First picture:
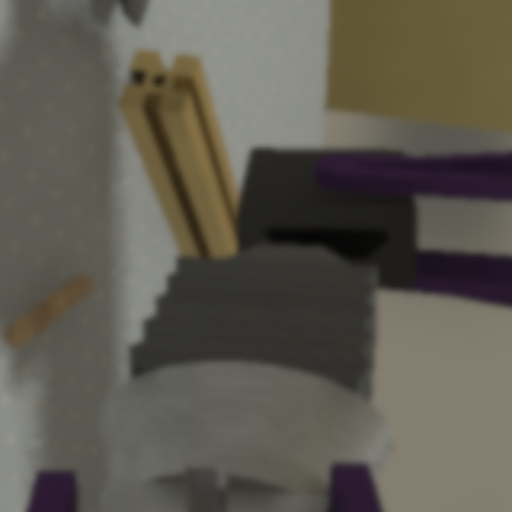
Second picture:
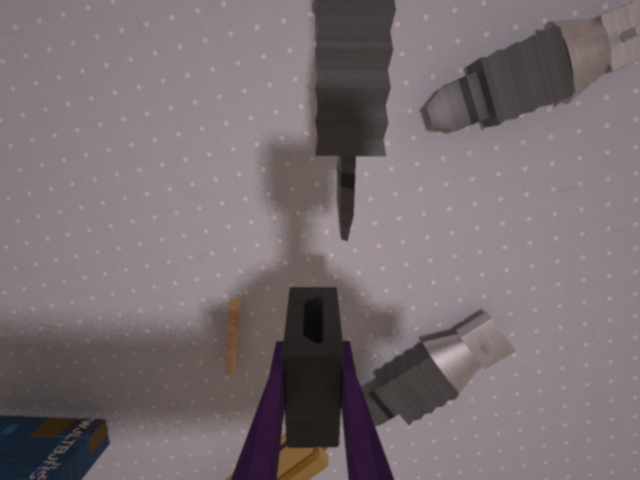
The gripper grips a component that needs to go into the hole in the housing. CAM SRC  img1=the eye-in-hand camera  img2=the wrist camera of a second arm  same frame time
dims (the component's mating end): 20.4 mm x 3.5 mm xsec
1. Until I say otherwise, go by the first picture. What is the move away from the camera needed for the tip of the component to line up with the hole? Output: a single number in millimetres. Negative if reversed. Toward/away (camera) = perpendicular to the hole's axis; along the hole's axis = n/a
9
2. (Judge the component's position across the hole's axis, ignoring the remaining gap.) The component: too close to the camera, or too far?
Too close
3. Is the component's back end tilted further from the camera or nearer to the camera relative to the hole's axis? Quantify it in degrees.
0°
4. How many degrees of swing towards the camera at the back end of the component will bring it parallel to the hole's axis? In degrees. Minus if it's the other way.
0
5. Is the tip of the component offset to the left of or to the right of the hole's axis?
Left
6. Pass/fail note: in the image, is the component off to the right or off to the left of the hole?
Off to the left
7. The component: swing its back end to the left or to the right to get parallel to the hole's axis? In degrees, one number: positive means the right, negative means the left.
4
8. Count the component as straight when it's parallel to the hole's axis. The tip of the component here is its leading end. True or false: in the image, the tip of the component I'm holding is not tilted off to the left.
True
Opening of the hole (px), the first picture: (326, 245)
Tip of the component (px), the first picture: (292, 250)
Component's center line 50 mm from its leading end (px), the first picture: (251, 402)
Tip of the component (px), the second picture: (343, 235)
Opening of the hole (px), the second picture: (313, 316)
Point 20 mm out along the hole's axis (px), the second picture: (313, 257)
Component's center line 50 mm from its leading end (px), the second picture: (348, 39)
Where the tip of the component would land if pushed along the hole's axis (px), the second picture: (340, 305)
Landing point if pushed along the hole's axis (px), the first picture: (296, 201)
